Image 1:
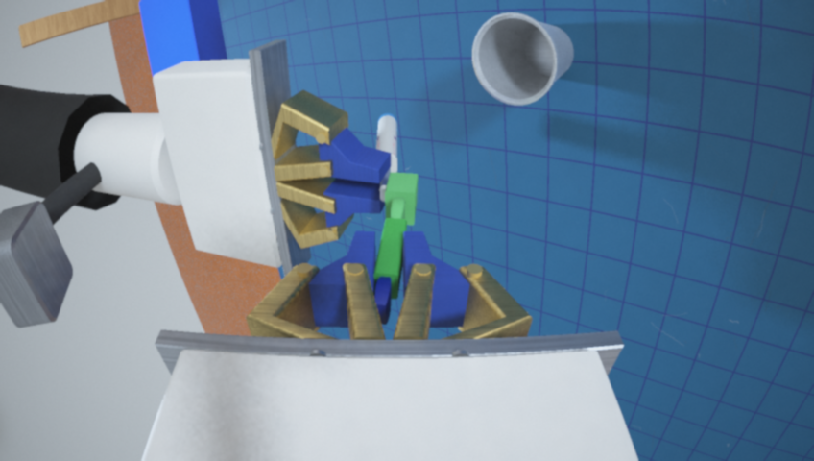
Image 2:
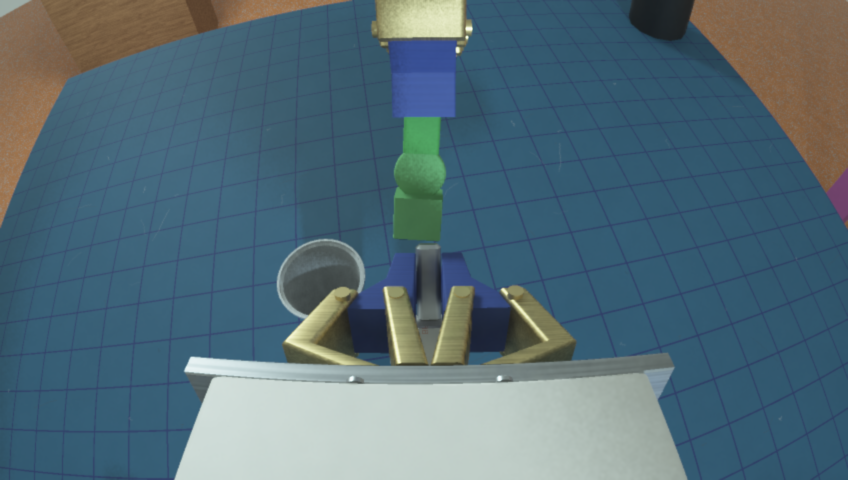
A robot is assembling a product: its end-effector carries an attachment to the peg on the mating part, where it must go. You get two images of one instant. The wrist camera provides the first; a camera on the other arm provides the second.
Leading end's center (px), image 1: (403, 188)
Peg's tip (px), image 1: (385, 194)
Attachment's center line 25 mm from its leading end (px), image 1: (396, 224)
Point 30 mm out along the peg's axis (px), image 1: (383, 235)
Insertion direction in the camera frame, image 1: [-0.02, -0.56, 0.83]
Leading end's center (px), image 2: (417, 233)
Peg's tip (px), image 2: (428, 243)
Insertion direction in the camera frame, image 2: [0.02, 0.95, 0.30]
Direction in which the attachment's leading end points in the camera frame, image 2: [-0.05, 0.91, 0.41]
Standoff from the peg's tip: 1.2 mm
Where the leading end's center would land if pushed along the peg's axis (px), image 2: (417, 237)
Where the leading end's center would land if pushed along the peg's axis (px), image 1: (403, 187)
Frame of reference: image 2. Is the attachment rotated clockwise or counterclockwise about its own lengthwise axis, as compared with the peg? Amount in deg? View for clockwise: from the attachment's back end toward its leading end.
2 degrees clockwise
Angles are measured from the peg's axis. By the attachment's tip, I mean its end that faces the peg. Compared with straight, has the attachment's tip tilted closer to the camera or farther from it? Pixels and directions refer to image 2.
Farther from the camera.
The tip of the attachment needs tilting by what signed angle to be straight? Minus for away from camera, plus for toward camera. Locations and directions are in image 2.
+7°
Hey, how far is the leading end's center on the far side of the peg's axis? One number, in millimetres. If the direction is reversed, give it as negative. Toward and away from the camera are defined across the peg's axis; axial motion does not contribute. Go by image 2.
+7.8
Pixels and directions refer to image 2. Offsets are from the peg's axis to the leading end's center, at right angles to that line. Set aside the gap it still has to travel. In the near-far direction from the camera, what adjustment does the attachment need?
Move it nearer the camera.
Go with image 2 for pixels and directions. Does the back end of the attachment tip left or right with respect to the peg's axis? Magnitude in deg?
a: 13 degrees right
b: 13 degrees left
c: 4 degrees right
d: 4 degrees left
c
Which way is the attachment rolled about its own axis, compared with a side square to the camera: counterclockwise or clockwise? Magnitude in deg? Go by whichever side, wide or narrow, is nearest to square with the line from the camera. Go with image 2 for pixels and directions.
1 degree clockwise
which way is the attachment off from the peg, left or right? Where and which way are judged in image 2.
left
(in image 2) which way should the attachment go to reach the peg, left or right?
right
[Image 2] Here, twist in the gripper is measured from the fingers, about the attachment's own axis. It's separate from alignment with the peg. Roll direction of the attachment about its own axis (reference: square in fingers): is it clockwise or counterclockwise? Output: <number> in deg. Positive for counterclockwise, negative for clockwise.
0
